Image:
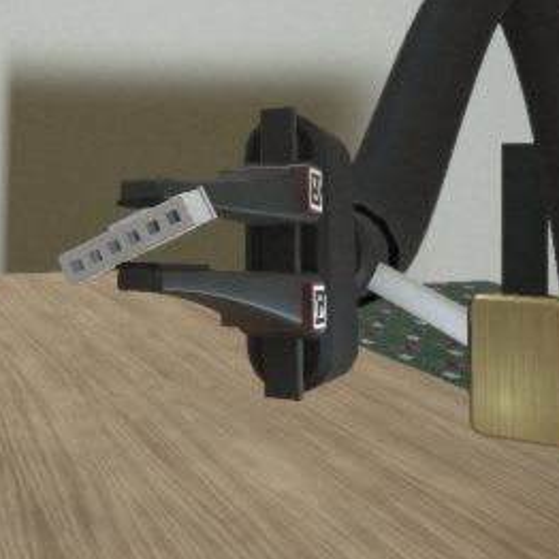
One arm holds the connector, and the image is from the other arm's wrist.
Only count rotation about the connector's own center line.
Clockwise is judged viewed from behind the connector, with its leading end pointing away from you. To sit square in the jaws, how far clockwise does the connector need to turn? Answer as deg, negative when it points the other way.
-24
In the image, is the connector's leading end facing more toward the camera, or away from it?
toward
